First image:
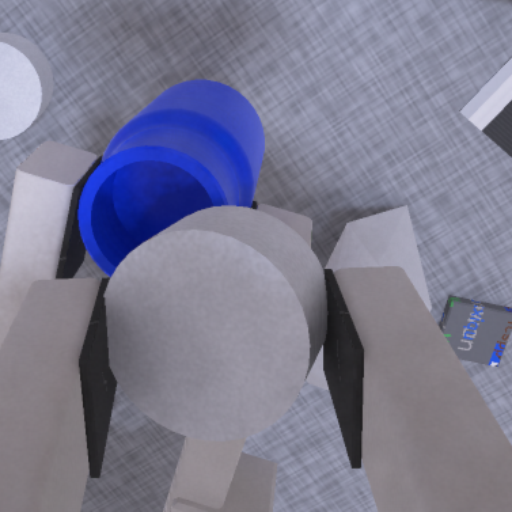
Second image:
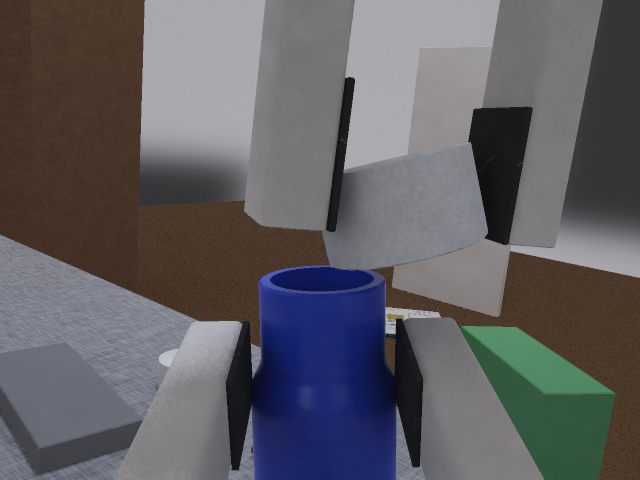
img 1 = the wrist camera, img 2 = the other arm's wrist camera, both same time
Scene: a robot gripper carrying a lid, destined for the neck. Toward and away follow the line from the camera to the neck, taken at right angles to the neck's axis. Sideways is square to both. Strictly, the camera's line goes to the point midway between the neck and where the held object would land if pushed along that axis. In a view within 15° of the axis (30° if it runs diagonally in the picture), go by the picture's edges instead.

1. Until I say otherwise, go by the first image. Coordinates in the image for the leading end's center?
[235, 299]
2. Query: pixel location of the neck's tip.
[153, 222]
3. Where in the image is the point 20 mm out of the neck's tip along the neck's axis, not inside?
[127, 265]
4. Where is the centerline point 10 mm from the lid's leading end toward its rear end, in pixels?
[216, 320]
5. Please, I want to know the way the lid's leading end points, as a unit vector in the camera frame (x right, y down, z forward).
[0.32, -0.17, 0.93]
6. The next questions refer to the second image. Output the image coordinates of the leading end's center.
[407, 247]
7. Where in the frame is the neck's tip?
[322, 278]
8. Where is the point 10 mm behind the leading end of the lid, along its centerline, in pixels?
[396, 198]
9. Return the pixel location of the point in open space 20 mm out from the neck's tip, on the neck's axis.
[320, 182]
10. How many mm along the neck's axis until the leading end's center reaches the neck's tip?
7.3 mm
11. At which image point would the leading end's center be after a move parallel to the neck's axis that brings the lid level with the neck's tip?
[406, 283]
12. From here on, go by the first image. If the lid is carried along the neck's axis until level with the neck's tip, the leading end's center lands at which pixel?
[238, 282]
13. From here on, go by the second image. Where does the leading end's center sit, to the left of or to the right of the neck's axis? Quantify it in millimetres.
17.2 mm right
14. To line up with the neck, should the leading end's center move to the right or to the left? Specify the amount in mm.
17.2 mm left
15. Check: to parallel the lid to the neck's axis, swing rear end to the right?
yes
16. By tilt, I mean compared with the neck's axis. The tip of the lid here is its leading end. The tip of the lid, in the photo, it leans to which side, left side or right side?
right
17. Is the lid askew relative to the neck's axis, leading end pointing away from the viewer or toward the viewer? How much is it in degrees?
1° toward
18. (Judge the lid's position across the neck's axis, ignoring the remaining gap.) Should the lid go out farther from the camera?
Yes
